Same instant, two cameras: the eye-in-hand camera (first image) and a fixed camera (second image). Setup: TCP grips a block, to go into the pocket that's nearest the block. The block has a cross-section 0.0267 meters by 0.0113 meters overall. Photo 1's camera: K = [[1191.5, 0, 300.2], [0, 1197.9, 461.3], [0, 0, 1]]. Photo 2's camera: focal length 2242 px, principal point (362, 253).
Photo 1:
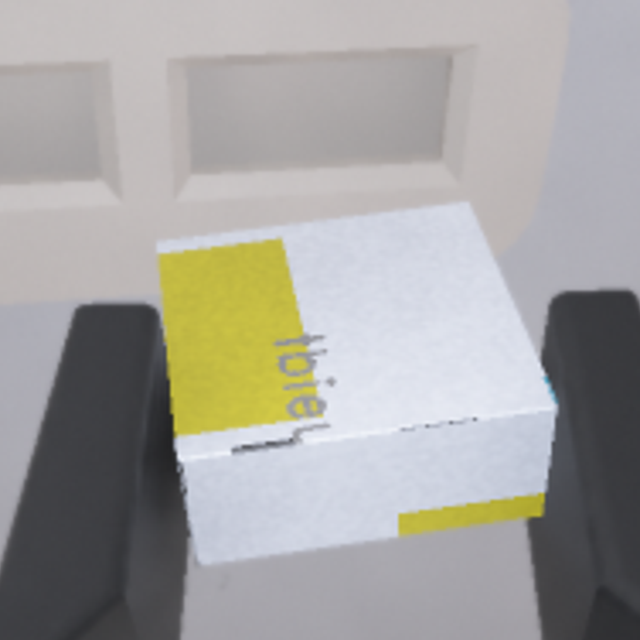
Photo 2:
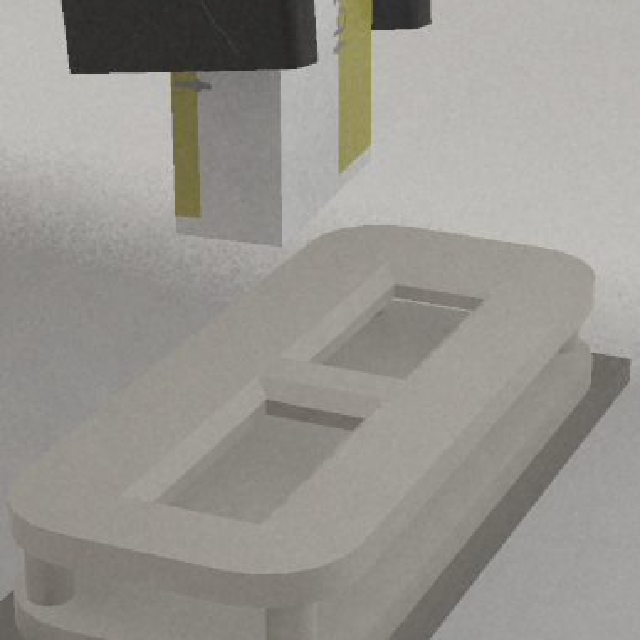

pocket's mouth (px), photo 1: (322, 125)
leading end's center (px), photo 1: (316, 275)
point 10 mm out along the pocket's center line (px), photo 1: (337, 175)
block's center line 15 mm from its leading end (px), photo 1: (344, 385)
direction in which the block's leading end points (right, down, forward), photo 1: [-0.14, -0.69, 0.71]
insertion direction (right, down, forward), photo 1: [-0.14, -0.69, 0.71]
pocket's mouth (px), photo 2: (260, 445)
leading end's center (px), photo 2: (277, 196)
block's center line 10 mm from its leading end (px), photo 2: (276, 104)
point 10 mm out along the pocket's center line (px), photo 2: (259, 359)
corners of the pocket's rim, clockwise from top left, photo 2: (147, 490), (266, 384), (365, 403), (254, 513)
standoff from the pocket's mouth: 27 mm
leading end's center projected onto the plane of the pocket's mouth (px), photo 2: (281, 428)
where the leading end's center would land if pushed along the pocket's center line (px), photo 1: (278, 126)
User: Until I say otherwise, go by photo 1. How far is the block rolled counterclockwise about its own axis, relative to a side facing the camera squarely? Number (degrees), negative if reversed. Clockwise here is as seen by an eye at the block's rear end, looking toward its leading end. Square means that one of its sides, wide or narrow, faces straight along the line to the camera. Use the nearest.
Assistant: -9
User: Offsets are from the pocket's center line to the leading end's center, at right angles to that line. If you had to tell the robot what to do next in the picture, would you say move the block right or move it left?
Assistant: I'd say move it right.
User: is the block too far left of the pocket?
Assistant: yes
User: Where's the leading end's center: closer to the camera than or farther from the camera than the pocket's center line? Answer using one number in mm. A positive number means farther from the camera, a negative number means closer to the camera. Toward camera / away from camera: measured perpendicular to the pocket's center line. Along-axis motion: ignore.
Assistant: -1
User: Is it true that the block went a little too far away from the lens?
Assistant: No
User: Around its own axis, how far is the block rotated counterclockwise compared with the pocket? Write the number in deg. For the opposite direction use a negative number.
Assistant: 5
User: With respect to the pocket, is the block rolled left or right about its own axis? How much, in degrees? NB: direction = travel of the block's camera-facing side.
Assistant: 5 degrees left
